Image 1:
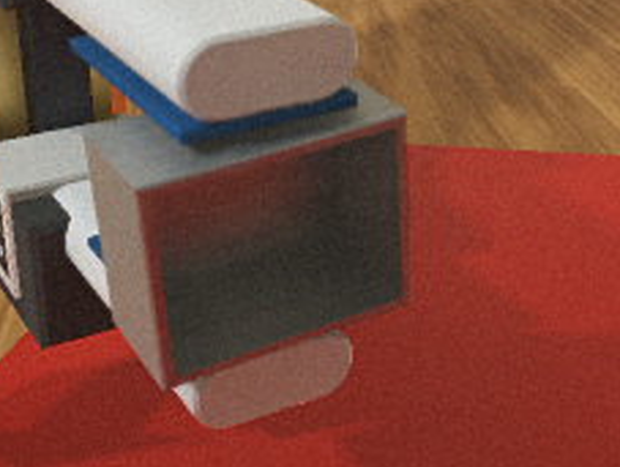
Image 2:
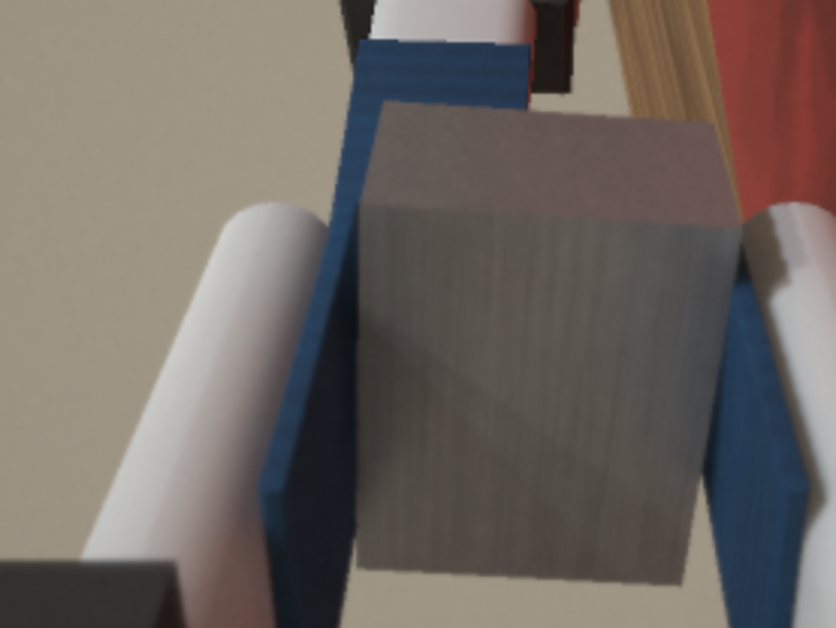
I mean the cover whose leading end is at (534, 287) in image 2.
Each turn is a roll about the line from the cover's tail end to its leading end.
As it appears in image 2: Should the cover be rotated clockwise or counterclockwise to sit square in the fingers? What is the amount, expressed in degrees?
4° counterclockwise

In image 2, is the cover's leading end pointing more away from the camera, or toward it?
away
